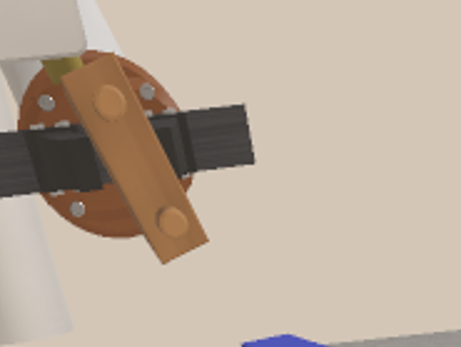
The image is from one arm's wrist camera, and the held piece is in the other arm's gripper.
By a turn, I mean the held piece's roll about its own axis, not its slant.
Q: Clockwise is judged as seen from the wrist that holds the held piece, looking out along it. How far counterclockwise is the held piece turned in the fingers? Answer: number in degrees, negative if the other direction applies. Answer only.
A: -16
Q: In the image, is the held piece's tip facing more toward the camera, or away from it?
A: toward
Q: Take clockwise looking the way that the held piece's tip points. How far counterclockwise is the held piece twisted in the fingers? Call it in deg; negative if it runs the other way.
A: -16
